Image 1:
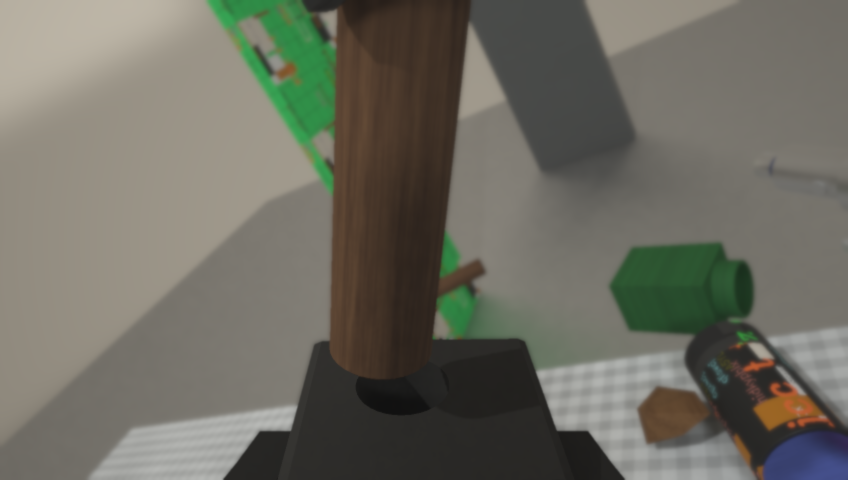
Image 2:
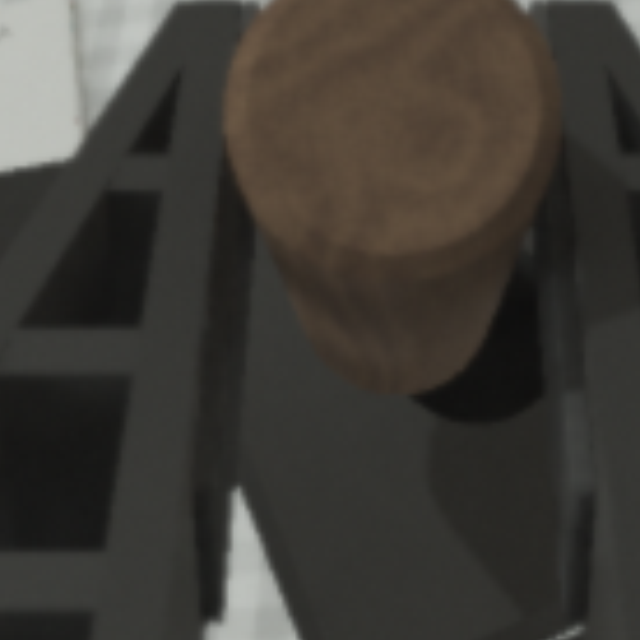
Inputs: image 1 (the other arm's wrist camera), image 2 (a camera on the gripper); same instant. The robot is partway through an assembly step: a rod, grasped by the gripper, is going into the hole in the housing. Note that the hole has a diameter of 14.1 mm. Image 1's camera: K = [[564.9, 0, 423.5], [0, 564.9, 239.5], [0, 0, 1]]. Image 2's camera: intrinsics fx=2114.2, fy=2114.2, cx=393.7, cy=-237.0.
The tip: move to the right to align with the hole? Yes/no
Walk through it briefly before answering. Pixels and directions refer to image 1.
Tip at [380, 351], hole at [402, 383]
Gap along the axis ≈ 9.3 mm
Pushed straight in, it lands at [382, 407]
Its miss has a component of 20.8 px to the left
Scale that way ≈ 6.88 px/mm
Offset = 20.8 / 6.88 = 3.0 mm
Answer: yes
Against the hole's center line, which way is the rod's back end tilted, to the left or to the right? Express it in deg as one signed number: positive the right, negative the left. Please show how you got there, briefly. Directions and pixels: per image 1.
Tip at [380, 351]
30 mm back along its center line: [395, 133]
If it were straight, that would be at [373, 130]
The difference has a component of 21.4 px to the right
At about 8.82 px/mm, that's 21.4 / 8.82 = 2.4 mm
Its back end leans asin(2.4 / 30) = 5° that way, so its tip points to the left
Answer: 5
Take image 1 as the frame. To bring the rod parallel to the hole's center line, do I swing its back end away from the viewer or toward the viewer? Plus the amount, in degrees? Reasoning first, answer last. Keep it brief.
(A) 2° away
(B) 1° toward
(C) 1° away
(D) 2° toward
Tip at [380, 351]
30 mm back along its center line: [395, 133]
If it were straight, that would be at [373, 130]
The difference has a component of 2.3 px toward the viewer
At about 1.86 px/mm, that's 2.3 / 1.86 = 1.2 mm
Its back end leans asin(1.2 / 30) = 2° that way, so its tip points away from the viewer
Answer: A
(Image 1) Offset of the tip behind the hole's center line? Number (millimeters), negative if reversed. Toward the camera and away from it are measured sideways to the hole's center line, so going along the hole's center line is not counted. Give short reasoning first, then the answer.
Tip at [380, 351], hole at [402, 383]
Gap along the axis ≈ 9.3 mm
Pushed straight in, it lands at [382, 407]
Its miss has a component of 22.6 px toward the viewer
Scale that way ≈ 4.39 px/mm
Offset = 22.6 / 4.39 = 5.1 mm
Answer: -5.1
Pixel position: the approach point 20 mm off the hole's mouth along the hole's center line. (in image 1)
[401, 263]
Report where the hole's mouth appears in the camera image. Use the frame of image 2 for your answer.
[475, 327]
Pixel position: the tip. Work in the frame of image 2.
[395, 295]
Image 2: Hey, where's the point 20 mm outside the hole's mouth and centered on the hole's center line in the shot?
[485, 269]
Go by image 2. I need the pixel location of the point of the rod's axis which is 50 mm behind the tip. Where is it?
[394, 182]
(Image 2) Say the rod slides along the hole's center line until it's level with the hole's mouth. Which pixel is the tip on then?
[395, 321]
